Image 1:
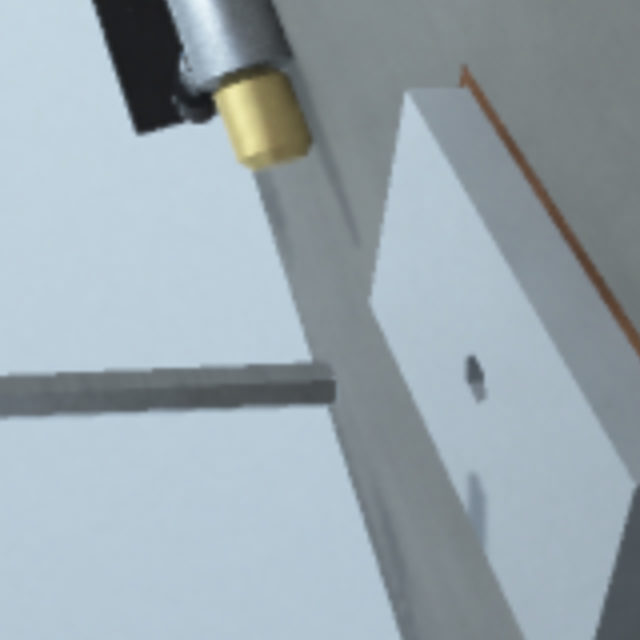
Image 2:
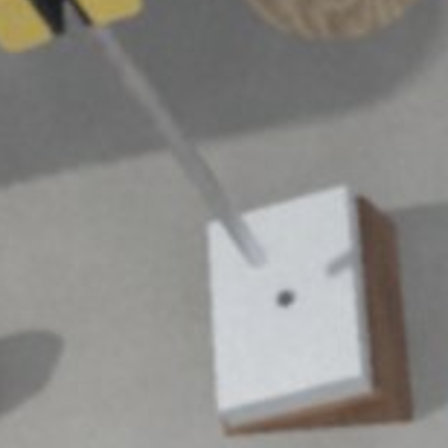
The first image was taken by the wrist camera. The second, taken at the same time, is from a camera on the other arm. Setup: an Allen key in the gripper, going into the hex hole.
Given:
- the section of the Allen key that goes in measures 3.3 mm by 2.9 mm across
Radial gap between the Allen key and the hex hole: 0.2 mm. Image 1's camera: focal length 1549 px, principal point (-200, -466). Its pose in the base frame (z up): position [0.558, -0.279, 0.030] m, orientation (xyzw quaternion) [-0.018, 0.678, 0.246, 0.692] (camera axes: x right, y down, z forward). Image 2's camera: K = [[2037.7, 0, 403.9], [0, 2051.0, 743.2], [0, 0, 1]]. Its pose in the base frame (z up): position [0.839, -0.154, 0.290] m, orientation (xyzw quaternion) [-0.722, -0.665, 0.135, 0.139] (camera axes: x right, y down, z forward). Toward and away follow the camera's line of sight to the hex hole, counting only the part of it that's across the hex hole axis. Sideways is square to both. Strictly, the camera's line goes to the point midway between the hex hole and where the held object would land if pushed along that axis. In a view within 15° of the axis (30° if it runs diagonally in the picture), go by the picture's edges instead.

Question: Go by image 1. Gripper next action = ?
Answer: It's lined up and straight, so push it straight in.
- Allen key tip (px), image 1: (331, 384)
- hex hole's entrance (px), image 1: (475, 378)
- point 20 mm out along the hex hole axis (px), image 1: (223, 389)
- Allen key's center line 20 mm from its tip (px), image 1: (77, 394)
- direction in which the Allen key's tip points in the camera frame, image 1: [1.00, -0.02, 0.04]
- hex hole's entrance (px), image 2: (285, 298)
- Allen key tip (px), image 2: (259, 260)
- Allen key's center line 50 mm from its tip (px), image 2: (120, 59)
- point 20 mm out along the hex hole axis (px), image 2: (238, 229)
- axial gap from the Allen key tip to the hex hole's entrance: 11.4 mm
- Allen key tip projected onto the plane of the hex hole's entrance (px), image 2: (285, 298)
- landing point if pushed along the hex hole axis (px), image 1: (474, 377)
